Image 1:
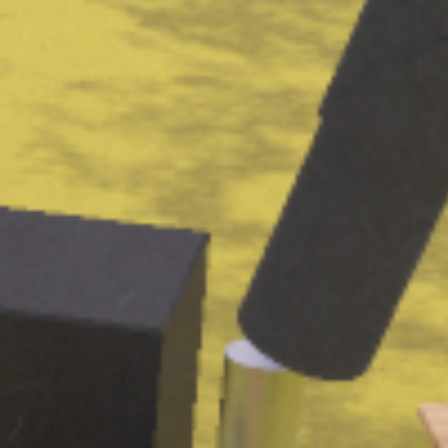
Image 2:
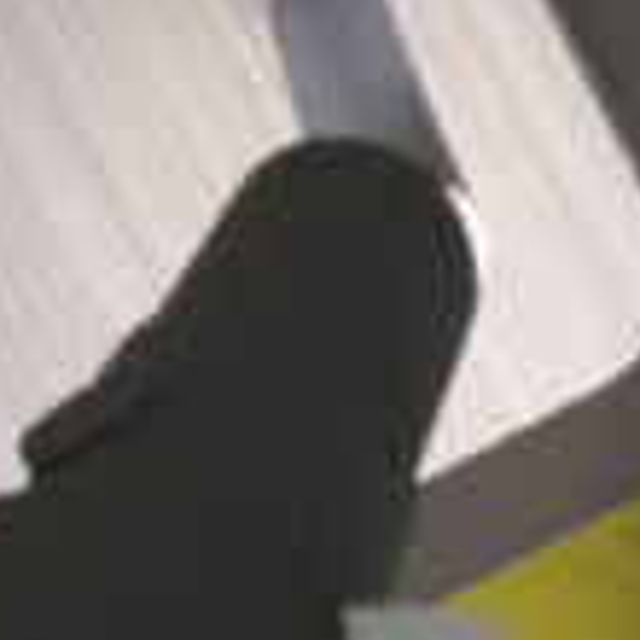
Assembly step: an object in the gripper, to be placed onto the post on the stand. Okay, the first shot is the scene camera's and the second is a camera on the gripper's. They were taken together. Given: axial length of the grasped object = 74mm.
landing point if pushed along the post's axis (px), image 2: [343, 248]
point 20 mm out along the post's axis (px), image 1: [283, 169]
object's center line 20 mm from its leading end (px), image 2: [270, 421]
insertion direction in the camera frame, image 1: [-0.05, 0.91, 0.42]
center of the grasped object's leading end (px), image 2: [348, 265]
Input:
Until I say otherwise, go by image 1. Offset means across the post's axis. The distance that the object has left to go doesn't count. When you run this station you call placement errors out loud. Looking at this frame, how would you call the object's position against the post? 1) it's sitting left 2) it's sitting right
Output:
2
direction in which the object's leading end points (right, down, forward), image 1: [-0.32, 0.78, 0.53]
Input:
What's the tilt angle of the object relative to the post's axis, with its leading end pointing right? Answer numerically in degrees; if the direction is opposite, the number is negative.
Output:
-16.6
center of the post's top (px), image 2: [412, 251]
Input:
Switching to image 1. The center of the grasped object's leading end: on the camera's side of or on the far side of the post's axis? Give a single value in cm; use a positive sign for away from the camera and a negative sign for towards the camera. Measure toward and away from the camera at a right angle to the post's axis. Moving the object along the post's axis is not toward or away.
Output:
-0.15
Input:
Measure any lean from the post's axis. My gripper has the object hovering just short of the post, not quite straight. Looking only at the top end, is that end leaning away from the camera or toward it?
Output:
Toward the camera.
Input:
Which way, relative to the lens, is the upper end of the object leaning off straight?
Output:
Toward the lens
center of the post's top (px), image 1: [266, 353]
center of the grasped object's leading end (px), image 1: [302, 341]
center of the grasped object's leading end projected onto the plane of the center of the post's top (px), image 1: [300, 362]
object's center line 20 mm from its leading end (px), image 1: [376, 177]
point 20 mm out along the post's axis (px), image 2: [472, 420]
